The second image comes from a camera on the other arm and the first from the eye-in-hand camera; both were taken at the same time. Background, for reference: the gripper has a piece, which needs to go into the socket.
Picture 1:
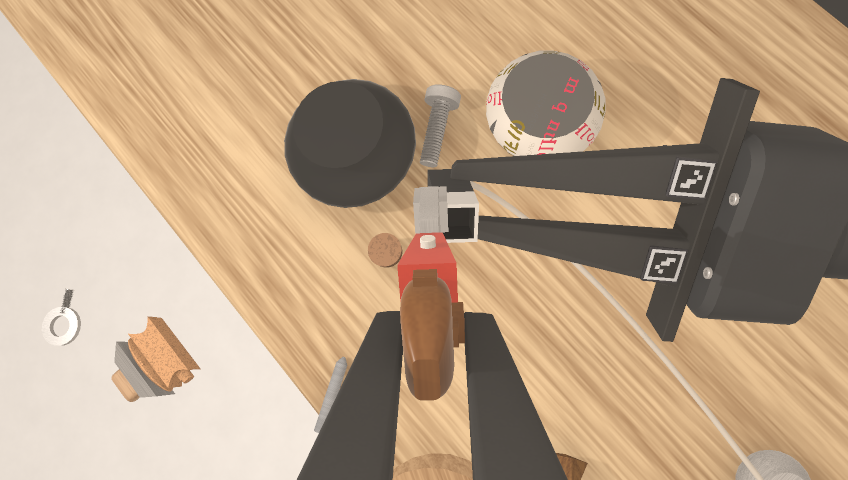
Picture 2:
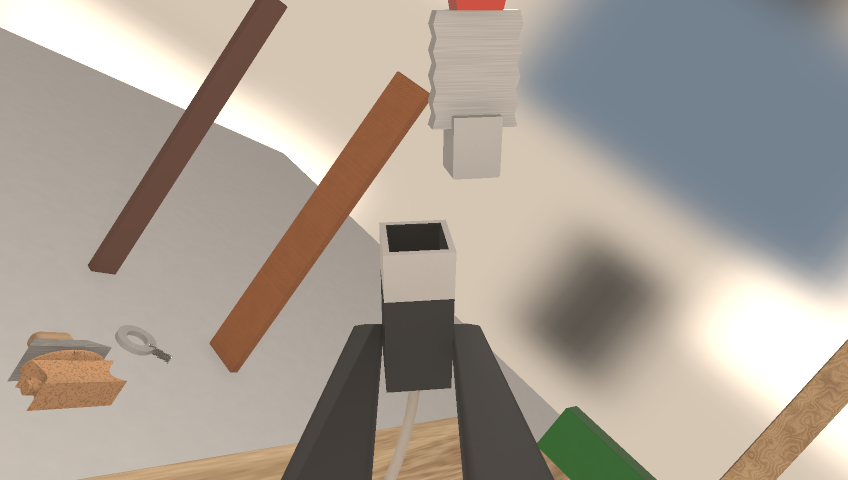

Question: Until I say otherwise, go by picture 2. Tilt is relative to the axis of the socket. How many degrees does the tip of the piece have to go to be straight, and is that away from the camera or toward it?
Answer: 6°, away from the camera
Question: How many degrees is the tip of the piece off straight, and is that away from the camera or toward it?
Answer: 6°, toward the camera
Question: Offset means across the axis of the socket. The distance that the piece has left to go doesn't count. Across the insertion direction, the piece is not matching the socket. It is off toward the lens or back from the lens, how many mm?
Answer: Back from the lens, 13.3 mm.
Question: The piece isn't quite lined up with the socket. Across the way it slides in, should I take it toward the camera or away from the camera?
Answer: toward
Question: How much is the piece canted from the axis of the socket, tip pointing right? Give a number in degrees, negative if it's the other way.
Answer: 1
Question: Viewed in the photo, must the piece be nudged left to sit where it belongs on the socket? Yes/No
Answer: Yes
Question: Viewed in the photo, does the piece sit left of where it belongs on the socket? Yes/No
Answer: No
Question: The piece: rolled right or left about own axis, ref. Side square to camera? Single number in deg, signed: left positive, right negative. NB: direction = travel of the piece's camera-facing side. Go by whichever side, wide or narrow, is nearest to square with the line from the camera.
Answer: -15
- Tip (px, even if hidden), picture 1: [431, 201]
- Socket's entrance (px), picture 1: [457, 223]
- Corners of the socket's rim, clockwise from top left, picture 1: [440, 208], [474, 207], [473, 238], [440, 239]
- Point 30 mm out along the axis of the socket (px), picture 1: [468, 260]
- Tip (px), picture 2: [470, 172]
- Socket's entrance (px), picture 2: [416, 236]
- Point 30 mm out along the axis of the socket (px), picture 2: [416, 110]
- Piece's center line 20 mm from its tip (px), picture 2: [473, 88]
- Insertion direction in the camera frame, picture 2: [0.00, 0.88, 0.47]
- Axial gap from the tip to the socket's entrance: 1.11 cm
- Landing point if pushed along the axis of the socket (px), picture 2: [468, 213]
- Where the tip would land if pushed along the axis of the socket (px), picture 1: [428, 189]
